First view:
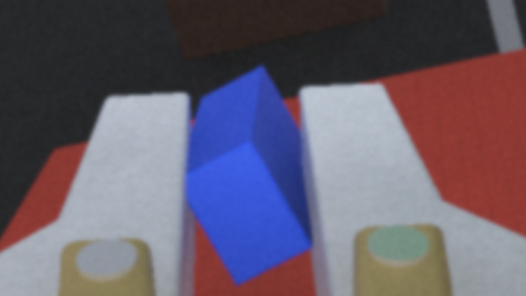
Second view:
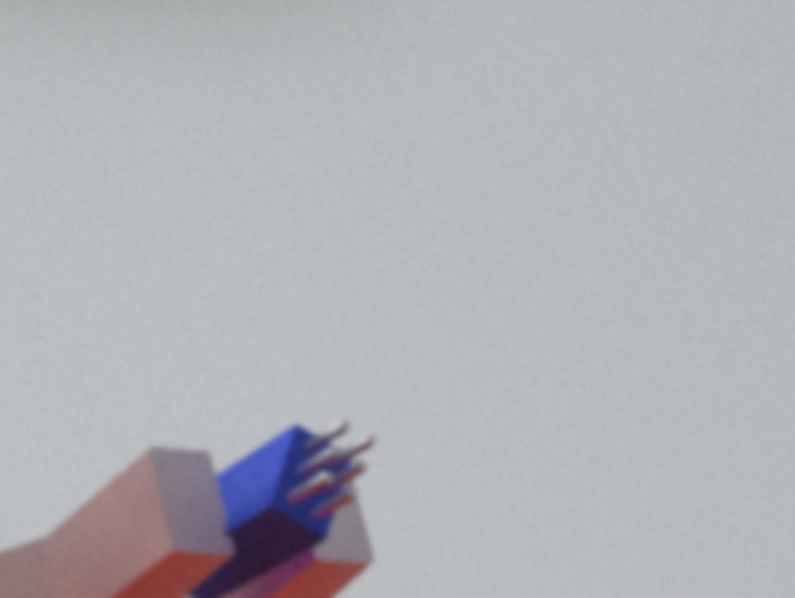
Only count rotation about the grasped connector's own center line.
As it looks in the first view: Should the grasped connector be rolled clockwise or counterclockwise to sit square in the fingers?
clockwise
